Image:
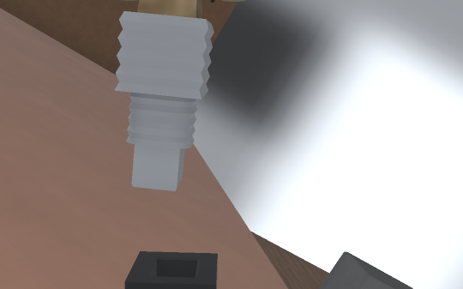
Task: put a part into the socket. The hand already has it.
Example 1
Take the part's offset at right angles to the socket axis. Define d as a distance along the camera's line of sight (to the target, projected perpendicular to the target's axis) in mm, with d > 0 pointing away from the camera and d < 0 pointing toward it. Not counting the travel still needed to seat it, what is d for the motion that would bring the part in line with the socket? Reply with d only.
-1
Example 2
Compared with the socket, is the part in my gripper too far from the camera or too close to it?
It's too far from the camera.
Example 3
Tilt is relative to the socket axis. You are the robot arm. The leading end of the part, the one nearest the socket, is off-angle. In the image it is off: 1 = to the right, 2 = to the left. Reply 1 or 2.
2
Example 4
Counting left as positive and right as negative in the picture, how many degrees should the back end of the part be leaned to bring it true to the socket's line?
4°
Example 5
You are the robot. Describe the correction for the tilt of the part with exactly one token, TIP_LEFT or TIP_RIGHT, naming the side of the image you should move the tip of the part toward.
TIP_RIGHT
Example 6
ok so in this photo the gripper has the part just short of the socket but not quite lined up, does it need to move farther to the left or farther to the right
farther to the right
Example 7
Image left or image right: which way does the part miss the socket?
Image left
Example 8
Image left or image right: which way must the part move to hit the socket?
Image right
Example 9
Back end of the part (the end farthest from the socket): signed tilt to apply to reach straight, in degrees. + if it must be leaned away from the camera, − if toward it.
3°
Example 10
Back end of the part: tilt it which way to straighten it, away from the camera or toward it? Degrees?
Away from the camera, 3°
